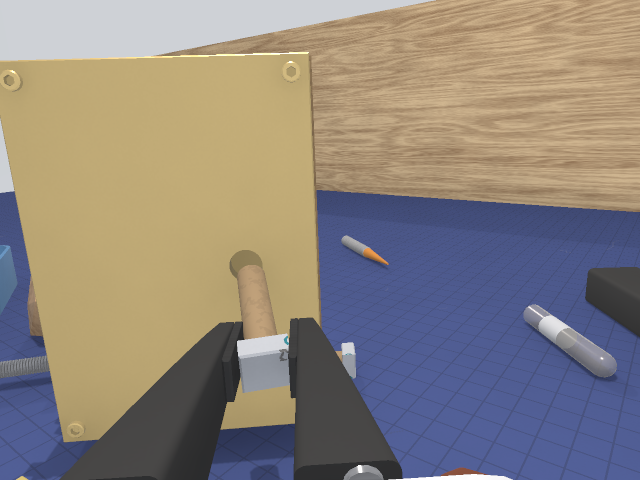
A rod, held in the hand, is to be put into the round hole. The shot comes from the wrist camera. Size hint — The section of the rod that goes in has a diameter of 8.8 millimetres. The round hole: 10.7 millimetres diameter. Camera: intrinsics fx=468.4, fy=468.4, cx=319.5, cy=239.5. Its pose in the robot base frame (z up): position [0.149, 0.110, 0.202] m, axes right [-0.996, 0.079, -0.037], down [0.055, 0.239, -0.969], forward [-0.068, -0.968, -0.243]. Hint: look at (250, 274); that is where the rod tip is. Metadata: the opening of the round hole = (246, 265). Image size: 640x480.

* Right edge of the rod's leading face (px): (260, 275)
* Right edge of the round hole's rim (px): (262, 269)
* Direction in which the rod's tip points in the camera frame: [-0.21, -0.49, 0.84]
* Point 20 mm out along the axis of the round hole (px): (240, 286)
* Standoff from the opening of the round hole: 4.2 mm
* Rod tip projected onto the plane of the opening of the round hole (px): (251, 270)
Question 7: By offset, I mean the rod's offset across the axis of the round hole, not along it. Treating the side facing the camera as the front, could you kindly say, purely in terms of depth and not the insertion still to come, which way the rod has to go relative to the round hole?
Toward the front
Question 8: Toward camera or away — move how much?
1.2 mm toward the camera.
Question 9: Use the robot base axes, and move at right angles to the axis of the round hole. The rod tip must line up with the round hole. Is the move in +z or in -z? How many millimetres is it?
1.7 mm +z
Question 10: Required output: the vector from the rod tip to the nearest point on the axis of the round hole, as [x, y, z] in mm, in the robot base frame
[1.7, 0.0, 1.7]
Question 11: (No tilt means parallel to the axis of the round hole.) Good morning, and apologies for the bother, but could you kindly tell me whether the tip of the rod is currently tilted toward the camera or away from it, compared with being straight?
Toward
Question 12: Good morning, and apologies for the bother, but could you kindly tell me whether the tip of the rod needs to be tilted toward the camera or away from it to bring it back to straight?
Away
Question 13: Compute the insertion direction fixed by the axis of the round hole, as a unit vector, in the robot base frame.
[0.00, -1.00, 0.00]
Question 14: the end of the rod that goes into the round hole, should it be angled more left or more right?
right
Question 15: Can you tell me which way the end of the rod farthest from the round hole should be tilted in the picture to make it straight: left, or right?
Left
